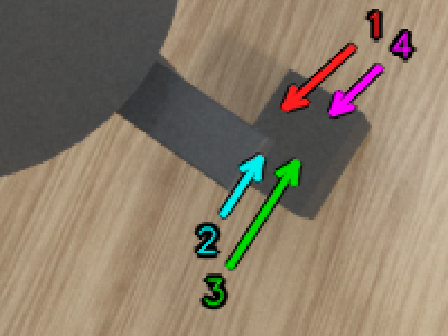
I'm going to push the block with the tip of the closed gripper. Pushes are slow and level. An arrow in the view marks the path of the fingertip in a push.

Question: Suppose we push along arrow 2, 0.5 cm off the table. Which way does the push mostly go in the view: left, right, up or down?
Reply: up

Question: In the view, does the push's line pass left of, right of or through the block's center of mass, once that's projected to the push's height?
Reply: Left of it

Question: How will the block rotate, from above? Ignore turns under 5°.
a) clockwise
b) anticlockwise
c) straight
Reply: a
